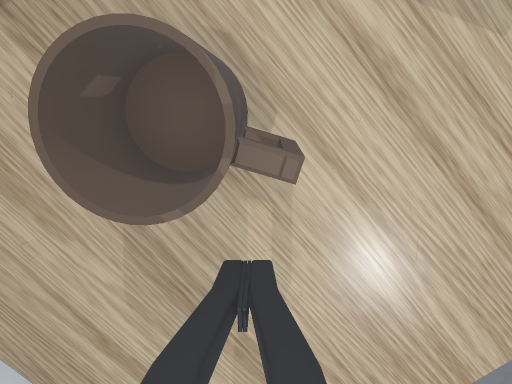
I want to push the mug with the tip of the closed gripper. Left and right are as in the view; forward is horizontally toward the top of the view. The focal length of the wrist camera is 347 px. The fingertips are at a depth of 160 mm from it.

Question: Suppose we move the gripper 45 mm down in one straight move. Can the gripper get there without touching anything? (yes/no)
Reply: yes
